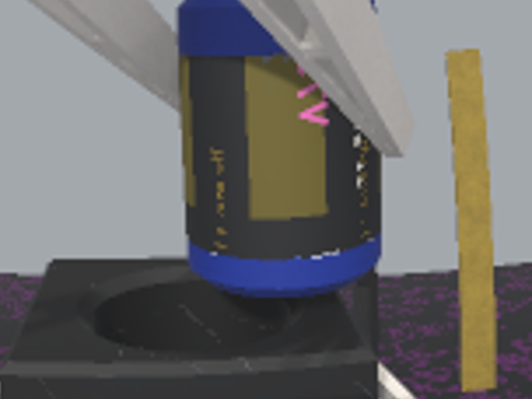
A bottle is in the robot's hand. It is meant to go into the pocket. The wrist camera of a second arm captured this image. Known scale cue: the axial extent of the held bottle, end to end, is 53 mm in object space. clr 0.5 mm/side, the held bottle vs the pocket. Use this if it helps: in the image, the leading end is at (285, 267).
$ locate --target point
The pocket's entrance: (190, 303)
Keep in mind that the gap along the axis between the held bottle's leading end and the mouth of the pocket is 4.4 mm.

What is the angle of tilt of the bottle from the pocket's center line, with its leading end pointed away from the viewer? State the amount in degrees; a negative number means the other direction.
-0.7
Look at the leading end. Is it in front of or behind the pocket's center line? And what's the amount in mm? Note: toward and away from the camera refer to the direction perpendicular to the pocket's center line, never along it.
behind, 2 mm
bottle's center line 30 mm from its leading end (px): (278, 68)
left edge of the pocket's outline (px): (91, 302)
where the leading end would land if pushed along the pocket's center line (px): (285, 295)
